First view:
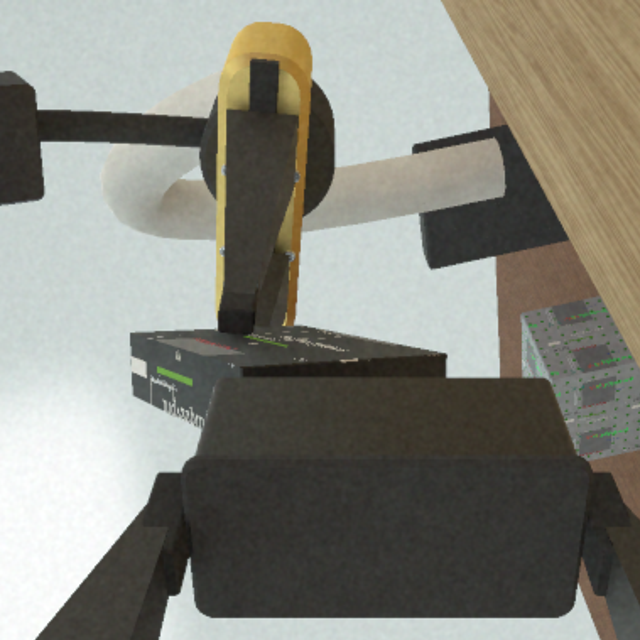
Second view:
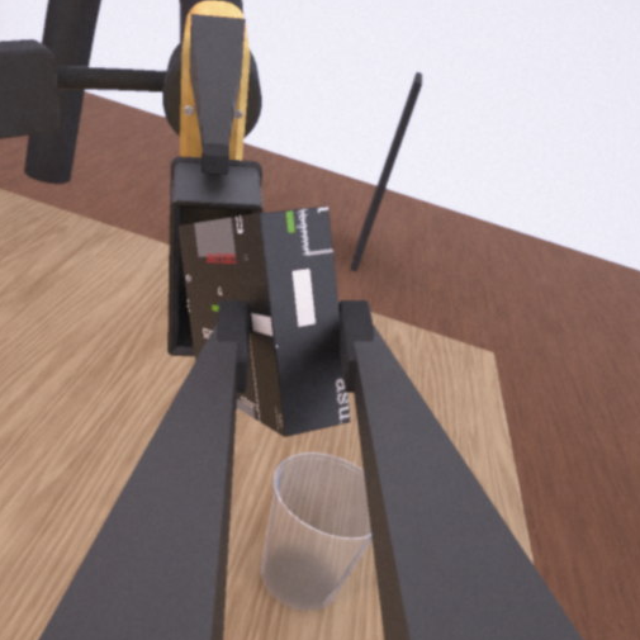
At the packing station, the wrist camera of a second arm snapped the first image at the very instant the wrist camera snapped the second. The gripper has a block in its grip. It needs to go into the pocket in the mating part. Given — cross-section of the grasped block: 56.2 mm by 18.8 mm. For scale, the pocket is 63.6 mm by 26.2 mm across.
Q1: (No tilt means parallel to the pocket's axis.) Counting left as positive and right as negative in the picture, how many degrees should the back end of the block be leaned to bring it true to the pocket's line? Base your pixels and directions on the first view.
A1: -30°

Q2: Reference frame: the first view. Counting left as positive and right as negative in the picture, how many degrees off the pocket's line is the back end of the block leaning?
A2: 30°

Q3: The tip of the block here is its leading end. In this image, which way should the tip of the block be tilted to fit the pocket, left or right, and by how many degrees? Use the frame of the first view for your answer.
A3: Left, 30 degrees

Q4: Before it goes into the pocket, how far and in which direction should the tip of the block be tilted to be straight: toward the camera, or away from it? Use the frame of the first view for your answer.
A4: 17° away from the camera

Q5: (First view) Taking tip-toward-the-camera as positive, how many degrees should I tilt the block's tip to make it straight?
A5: -17 degrees

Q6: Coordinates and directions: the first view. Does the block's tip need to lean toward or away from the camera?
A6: It needs to lean away from the camera.

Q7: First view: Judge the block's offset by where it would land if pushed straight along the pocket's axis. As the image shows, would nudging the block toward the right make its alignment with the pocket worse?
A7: No

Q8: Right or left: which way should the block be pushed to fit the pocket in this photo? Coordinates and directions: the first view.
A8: It should be pushed to the right.
